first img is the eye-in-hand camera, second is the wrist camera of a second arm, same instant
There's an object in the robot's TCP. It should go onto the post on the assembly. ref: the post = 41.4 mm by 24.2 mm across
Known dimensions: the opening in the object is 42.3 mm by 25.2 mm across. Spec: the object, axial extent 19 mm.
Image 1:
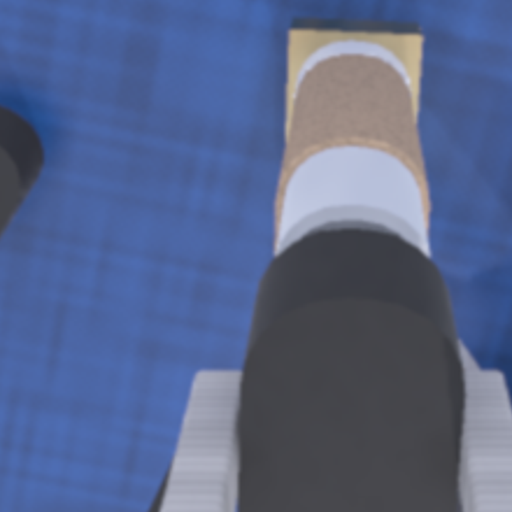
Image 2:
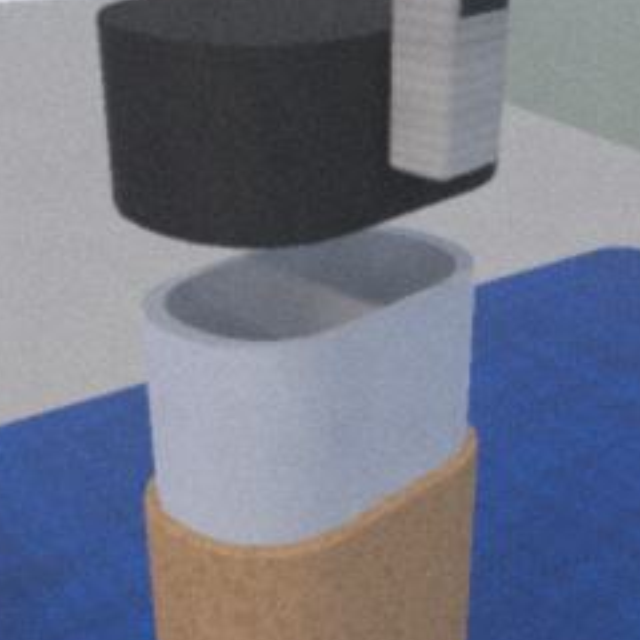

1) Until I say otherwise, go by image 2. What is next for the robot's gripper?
It's lined up and straight, so guide it straight on.
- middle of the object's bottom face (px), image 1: (349, 369)
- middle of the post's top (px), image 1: (349, 326)
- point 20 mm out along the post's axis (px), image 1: (349, 409)
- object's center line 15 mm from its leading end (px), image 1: (349, 439)
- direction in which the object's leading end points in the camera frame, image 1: [0.00, -0.25, 0.97]
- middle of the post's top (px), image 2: (316, 279)
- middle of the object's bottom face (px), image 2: (315, 182)
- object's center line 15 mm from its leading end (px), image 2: (314, 39)
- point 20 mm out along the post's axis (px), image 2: (314, 100)
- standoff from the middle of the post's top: 11.2 mm
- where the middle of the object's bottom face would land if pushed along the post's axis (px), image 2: (317, 279)
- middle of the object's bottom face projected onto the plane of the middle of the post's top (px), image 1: (349, 326)
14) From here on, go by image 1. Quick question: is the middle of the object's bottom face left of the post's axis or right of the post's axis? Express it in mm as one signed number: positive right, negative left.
0.0
